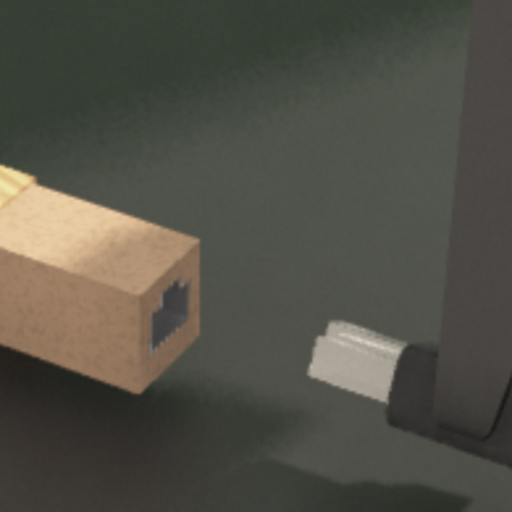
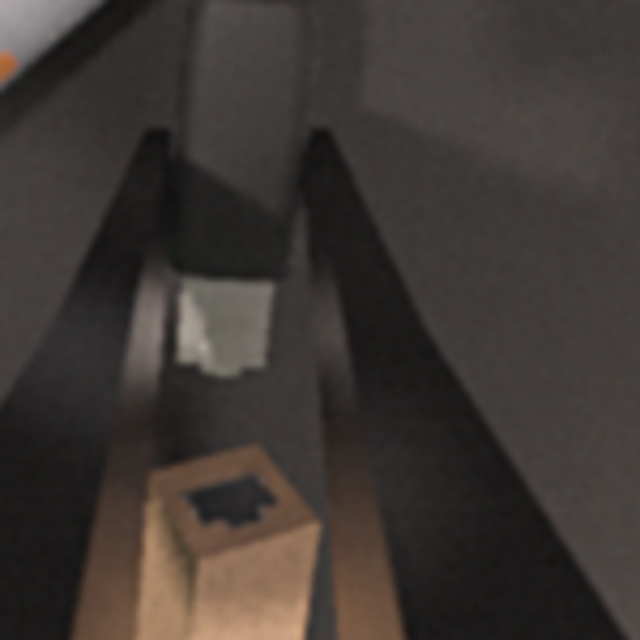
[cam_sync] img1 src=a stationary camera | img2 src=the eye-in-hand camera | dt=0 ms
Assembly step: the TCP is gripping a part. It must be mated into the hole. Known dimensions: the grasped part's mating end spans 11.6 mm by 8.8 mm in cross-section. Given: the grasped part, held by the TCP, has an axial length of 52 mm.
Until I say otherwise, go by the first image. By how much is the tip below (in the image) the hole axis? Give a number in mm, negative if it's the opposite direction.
-3
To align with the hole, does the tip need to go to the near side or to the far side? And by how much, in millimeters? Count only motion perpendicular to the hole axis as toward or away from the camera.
Near side, 3 mm
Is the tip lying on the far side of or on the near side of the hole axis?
Far side
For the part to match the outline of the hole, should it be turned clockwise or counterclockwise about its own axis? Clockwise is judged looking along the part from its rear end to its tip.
Counterclockwise
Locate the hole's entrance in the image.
(169,316)
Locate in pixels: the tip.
(326,354)
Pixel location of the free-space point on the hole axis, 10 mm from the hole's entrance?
(221,334)
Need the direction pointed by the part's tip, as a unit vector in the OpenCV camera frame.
[-0.85, -0.18, 0.50]
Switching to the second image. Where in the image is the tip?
(220,351)
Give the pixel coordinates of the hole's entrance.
(229,498)
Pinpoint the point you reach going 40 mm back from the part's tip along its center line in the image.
(245,80)
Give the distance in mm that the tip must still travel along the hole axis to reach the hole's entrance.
27 mm
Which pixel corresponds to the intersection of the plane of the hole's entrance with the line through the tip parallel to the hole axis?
(205,506)
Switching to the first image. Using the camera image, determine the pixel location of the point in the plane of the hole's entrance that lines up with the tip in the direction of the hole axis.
(182,304)
